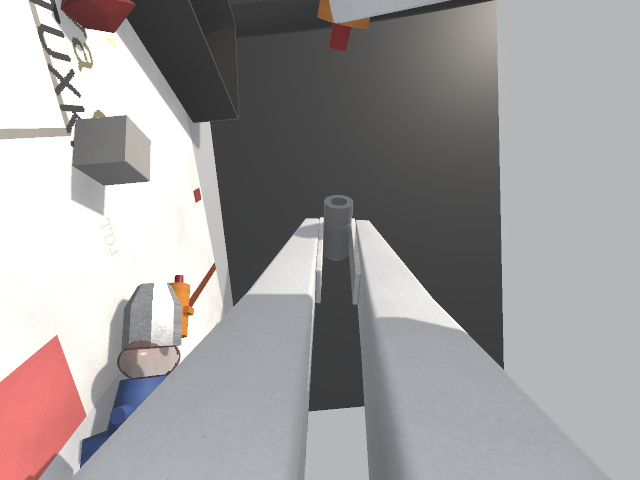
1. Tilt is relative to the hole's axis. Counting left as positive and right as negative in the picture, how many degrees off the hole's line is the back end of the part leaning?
-10°

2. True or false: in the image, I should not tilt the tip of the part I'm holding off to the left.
True

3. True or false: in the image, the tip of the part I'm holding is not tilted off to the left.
False

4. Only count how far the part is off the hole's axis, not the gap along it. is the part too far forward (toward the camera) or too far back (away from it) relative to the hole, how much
too far back, 1.5 mm

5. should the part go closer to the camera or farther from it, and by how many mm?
closer to the camera, 1.5 mm

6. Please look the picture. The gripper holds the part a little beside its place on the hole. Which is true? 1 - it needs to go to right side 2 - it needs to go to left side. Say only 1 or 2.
1
